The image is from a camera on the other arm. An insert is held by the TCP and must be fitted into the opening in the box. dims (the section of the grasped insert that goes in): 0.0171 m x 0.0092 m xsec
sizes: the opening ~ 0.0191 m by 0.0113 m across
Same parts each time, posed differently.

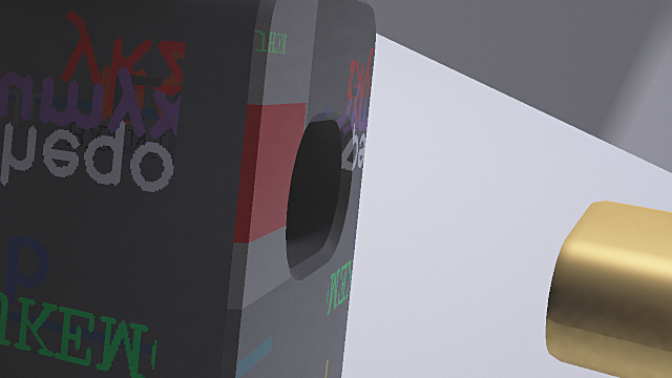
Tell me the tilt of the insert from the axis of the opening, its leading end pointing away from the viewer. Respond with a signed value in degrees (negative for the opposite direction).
10

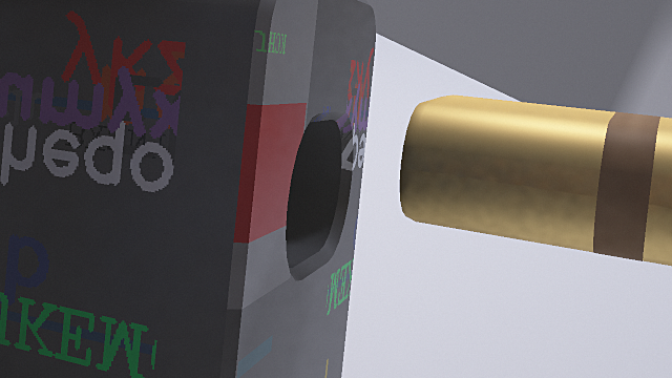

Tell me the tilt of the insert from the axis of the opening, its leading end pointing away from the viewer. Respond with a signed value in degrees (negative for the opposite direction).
4

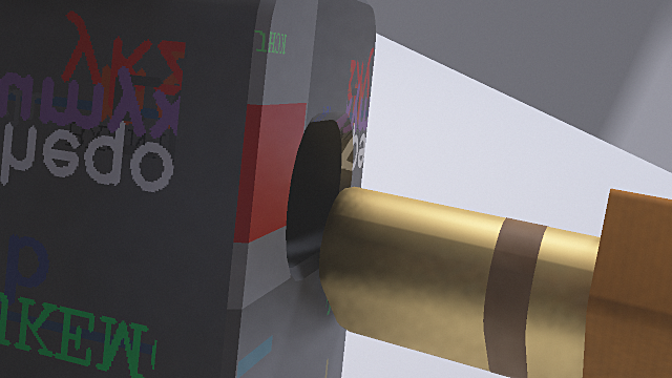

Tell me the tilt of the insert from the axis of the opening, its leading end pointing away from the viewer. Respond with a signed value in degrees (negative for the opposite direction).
4

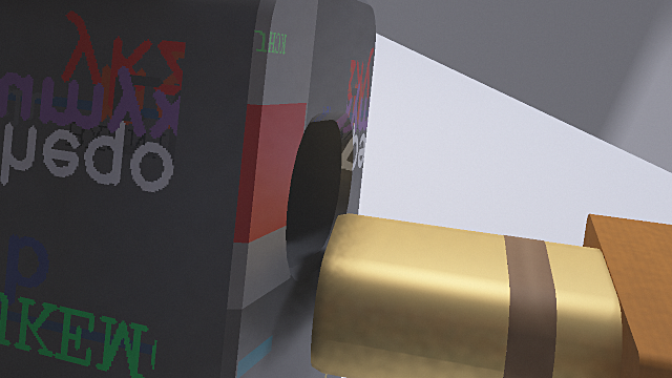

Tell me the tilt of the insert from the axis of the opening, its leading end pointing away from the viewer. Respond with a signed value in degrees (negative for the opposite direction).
-7

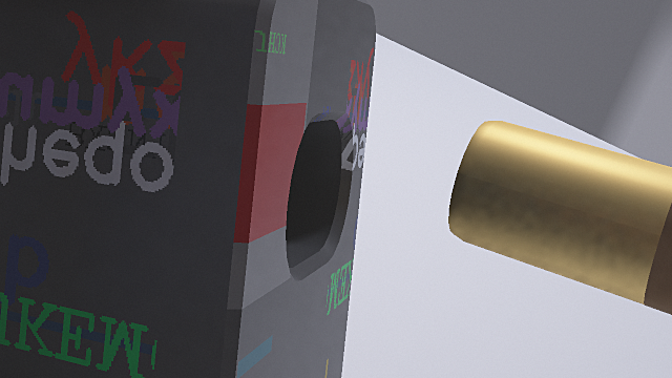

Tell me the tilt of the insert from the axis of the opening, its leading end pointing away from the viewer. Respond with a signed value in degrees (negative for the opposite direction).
9
